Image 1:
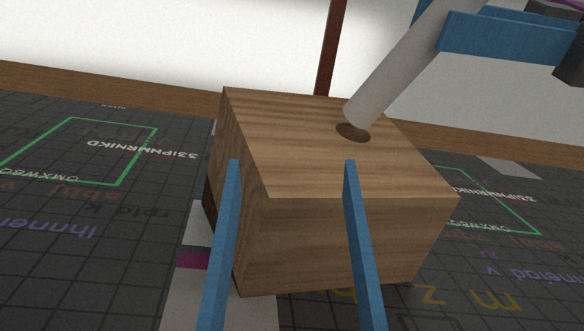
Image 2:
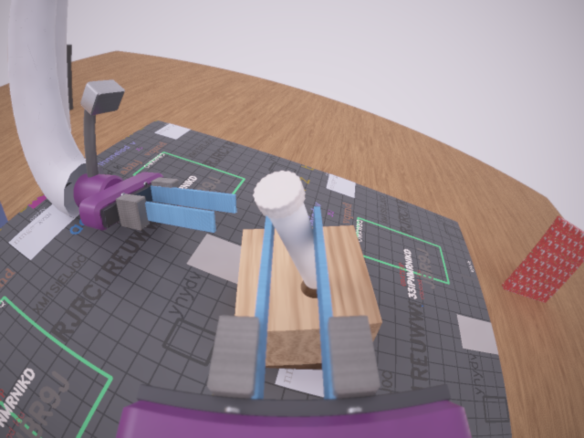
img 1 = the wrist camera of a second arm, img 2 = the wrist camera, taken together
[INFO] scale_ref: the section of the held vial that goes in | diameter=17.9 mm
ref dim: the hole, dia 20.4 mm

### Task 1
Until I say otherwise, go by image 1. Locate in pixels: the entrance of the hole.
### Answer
(353, 132)

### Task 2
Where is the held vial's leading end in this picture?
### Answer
(355, 118)

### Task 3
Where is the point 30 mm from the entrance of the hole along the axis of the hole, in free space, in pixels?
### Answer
(372, 82)

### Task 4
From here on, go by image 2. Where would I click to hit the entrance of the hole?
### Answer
(314, 286)

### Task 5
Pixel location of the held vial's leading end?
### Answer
(316, 277)

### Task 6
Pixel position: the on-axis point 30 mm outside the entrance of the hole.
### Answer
(317, 258)

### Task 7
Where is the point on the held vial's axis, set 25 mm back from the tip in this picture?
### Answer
(309, 261)

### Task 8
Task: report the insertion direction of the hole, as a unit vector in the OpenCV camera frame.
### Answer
[0.00, 0.79, 0.62]

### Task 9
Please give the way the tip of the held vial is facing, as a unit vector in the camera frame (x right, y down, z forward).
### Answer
[0.25, 0.60, 0.76]

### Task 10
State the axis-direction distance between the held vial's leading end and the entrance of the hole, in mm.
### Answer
8.5

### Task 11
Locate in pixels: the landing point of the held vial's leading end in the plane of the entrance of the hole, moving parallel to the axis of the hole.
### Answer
(315, 285)

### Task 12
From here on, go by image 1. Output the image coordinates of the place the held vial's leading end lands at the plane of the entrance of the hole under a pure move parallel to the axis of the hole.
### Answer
(350, 131)

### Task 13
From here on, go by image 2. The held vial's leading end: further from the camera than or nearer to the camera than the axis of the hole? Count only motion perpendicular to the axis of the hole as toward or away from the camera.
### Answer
Further

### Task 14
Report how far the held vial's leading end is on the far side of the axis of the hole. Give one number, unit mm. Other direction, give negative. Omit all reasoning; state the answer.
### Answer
+1.8

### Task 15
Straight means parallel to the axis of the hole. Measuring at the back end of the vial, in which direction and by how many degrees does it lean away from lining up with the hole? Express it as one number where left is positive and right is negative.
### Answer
+13°

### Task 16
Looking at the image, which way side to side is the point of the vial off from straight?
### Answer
Right

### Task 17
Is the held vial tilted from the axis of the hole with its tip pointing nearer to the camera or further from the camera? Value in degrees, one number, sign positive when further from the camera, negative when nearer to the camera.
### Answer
+15

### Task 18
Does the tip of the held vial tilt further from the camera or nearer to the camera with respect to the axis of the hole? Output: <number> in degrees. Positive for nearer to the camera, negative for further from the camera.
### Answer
-15
